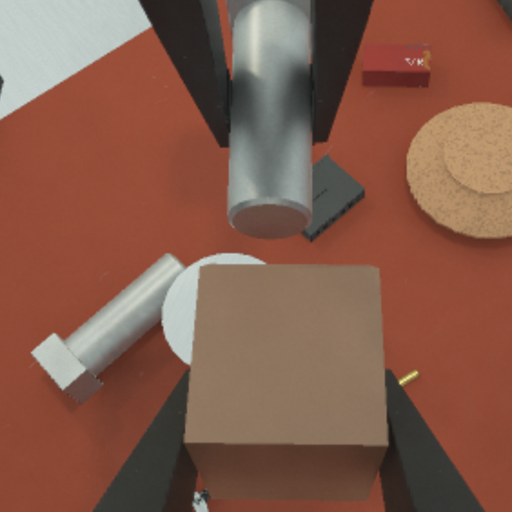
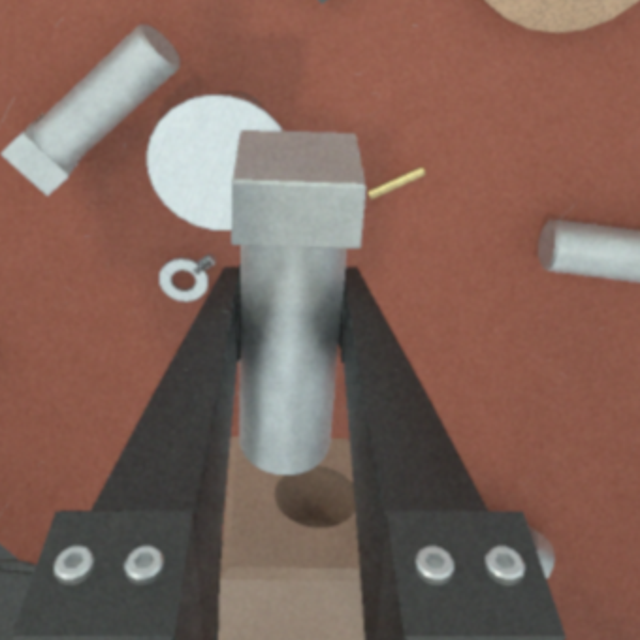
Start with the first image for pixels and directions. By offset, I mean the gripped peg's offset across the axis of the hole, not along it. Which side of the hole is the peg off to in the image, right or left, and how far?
Left, 10.2 mm

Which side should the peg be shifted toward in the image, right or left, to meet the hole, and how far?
Right, 10.2 mm

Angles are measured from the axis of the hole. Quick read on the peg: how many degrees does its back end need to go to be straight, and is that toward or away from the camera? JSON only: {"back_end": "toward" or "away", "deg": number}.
{"back_end": "away", "deg": 6}

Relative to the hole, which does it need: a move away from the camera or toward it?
away

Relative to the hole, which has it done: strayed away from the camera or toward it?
toward
